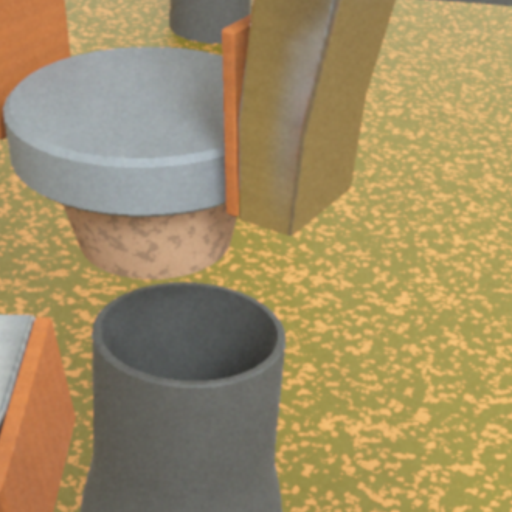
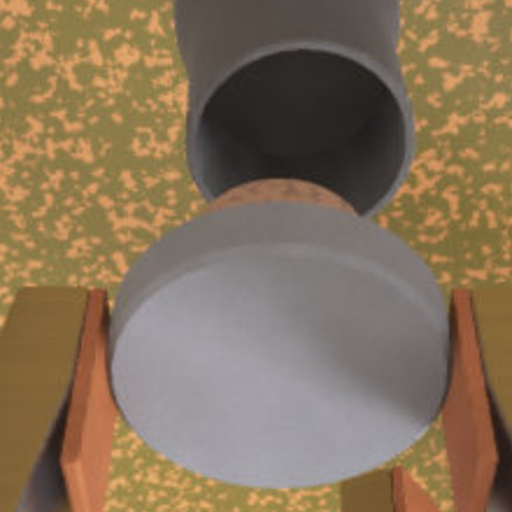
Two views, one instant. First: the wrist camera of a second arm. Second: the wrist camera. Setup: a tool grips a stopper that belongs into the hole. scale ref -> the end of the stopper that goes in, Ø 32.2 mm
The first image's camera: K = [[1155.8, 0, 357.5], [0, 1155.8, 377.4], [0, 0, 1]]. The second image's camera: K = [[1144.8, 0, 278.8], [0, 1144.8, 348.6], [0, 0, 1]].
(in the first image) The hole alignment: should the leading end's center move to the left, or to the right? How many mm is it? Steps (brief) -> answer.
Leading end at x=156, y=239, hole at x=190, y=330
Gap along the axis ≈ 20.1 mm
Pushed straight in, it lands at x=154, y=334
Its miss has a component of 36.1 px to the left
Scale that way ≈ 5.42 px/mm
Offset = 36.1 / 5.42 = 6.7 mm
Answer: Right, 6.7 mm
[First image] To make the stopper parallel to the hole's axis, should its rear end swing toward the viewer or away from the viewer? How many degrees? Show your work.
If it were straight, the stopper would be seen about 61° from end-on
It's seen about 60° from end-on
Its rear end leans 61 - 60 = 1° toward the viewer, so its leading end points away from the viewer
Answer: Away, 1°
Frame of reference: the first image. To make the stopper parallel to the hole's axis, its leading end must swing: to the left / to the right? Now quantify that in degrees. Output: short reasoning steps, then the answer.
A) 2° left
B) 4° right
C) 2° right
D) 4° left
Leading end at x=156, y=239
20 mm back along its center line: x=148, y=134
If it were straight, that would be at x=158, y=132
The difference has a component of 9.3 px to the left
At about 6.14 px/mm, that's 9.3 / 6.14 = 1.5 mm
Its rear end leans asin(1.5 / 20) = 4° that way, so its leading end points to the right
Answer: D
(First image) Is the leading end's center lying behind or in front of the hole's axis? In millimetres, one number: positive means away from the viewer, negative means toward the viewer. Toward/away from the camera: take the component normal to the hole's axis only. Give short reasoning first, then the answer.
The first image: leading end at x=156, y=239, hole at x=190, y=330
The second image: leading end at x=279, y=252, hole at x=301, y=147
Let g be the gap along the axis, d the offset away from the first image's camera, and s the offset to the right in the first image
s ≈ -6.6 mm
In the first image it looks 15.7 mm out along the axis: 0.84 g + 0.54 d + 0.01 s = 15.7
In the second image it looks 14.6 mm out along the axis: 0.51 g - 0.75 d - 0.42 s = 14.6
Solving: g = 20.1 mm, d = -2.1 mm
Answer: -2.1
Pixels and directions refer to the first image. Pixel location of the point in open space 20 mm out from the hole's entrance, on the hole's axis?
x=194, y=236
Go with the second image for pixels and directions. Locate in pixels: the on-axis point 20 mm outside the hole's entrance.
x=308, y=219
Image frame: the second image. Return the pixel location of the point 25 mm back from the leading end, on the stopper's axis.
x=279, y=375
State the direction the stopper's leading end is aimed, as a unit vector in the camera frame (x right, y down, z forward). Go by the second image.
[0.00, -0.70, 0.71]
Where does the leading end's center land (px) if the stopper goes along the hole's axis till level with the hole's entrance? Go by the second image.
x=274, y=178
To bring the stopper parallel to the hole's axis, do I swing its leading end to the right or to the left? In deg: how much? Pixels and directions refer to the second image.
Left, 3°
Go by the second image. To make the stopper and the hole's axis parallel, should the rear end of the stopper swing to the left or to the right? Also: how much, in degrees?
Right, 3°
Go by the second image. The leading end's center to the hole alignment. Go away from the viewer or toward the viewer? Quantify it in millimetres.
Toward, 5.2 mm
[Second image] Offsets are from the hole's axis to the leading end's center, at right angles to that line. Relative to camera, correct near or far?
Near
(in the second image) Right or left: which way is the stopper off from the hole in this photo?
It's off to the left.
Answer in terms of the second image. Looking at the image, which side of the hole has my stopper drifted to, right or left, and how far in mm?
Left, 4.7 mm
